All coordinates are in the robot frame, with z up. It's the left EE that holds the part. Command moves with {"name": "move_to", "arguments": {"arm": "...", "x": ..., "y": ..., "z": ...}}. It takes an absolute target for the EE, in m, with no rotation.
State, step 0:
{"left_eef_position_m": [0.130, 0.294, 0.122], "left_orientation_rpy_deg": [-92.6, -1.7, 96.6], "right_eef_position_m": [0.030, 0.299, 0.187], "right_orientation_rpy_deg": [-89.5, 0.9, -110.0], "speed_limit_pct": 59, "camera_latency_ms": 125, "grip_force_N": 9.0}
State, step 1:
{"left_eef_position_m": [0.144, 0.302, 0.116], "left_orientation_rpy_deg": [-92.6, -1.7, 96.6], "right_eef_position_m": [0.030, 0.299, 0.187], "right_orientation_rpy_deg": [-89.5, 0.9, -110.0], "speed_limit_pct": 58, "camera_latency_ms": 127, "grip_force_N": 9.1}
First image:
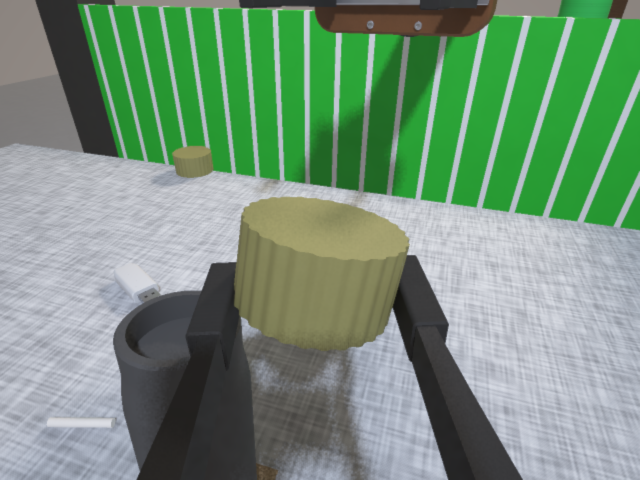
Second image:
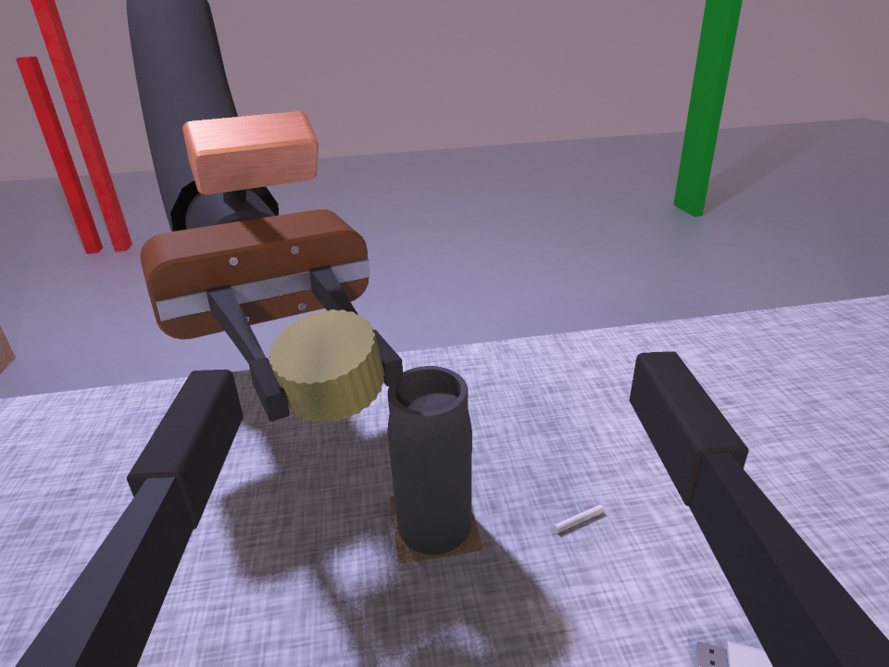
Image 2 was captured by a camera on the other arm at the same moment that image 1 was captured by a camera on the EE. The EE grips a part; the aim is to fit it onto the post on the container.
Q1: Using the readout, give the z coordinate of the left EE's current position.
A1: 0.116
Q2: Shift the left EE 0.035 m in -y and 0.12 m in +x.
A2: {"name": "move_to", "arguments": {"arm": "left", "x": 0.264, "y": 0.267, "z": 0.116}}
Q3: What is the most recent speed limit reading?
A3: 58%
